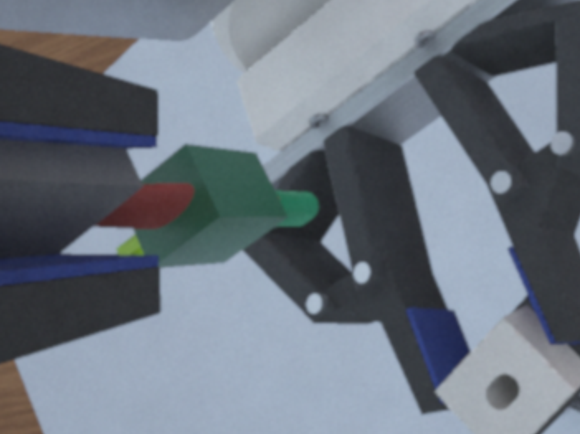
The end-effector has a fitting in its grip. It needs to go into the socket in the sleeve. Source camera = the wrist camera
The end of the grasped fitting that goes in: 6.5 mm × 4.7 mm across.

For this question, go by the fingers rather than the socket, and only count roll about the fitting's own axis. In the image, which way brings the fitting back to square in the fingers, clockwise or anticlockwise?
clockwise
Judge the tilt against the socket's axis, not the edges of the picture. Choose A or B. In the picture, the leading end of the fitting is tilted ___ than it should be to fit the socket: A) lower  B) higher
A
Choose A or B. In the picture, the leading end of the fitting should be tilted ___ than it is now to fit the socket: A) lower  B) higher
B
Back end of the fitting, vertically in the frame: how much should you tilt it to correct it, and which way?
2°, down
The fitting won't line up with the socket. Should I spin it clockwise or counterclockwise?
Spin it 16° counterclockwise.
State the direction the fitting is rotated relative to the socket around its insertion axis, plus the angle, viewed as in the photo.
clockwise, 16°
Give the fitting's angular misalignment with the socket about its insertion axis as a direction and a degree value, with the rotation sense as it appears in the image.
clockwise 16 deg
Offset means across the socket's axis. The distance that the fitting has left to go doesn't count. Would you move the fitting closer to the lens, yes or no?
Yes
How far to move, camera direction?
13.4 mm toward the camera.
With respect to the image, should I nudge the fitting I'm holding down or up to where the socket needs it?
down
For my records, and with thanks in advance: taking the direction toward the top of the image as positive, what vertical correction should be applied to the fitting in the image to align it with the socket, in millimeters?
-41.9 mm
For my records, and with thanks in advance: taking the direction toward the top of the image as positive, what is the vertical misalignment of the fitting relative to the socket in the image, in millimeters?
+41.9 mm
